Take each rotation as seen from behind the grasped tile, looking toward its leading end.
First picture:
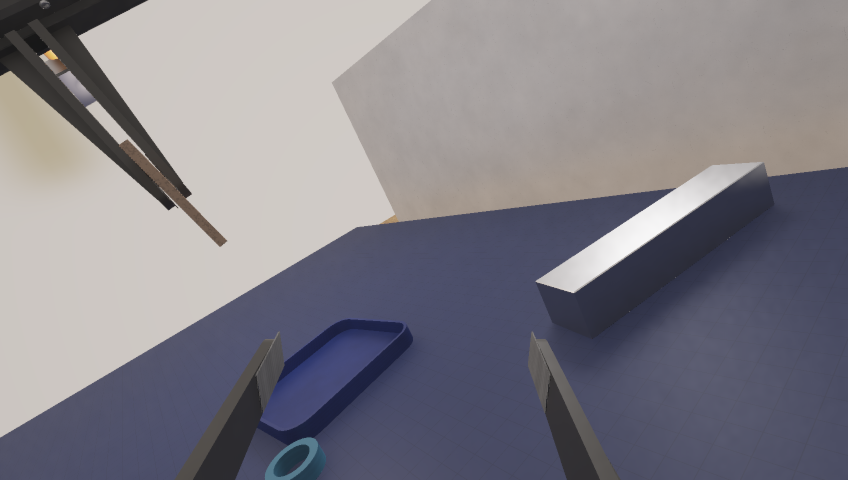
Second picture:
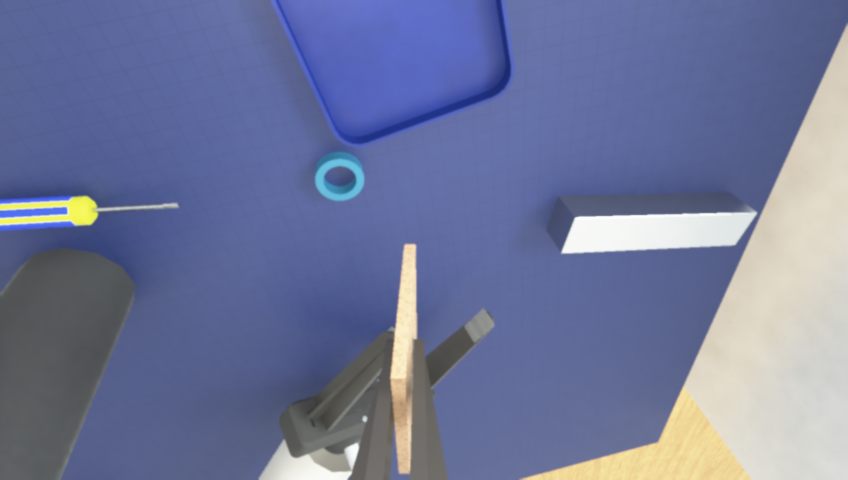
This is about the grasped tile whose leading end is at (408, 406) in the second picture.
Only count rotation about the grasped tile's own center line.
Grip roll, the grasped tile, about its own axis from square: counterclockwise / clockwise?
Clockwise
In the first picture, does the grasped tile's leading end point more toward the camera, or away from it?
Toward
